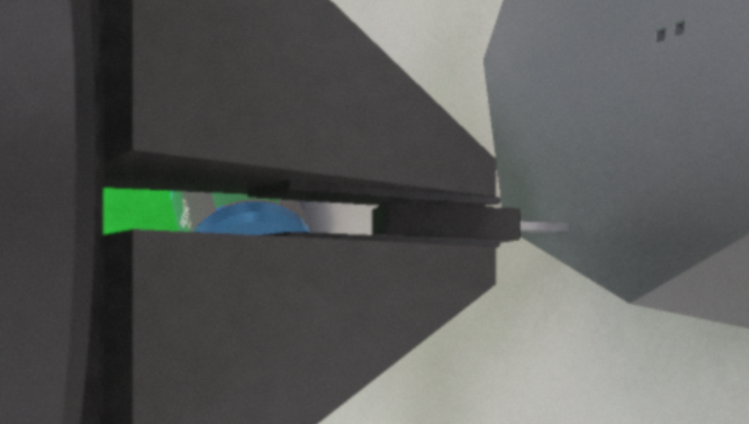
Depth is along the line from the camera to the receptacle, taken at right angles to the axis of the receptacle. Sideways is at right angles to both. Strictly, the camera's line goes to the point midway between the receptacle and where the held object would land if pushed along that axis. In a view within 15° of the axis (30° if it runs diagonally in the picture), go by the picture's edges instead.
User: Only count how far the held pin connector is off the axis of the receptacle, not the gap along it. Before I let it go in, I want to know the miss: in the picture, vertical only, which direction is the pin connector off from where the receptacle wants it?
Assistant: Down
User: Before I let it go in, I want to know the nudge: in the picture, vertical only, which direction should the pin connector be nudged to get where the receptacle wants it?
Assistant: Up
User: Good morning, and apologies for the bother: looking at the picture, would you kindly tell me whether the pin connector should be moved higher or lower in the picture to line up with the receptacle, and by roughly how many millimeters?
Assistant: Higher, by 31 mm
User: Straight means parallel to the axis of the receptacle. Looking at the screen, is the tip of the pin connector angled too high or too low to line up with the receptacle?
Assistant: Too high
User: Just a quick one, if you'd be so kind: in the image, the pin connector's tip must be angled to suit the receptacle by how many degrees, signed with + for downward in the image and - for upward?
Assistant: +13°
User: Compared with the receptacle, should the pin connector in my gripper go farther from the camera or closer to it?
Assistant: It should go closer to the camera.
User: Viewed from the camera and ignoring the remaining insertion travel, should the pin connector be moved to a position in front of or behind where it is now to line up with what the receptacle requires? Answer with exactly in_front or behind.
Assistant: in_front
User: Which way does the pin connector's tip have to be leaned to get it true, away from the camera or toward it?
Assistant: Away
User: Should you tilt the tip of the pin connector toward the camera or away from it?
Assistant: away
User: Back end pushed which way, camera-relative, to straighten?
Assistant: Toward the camera.
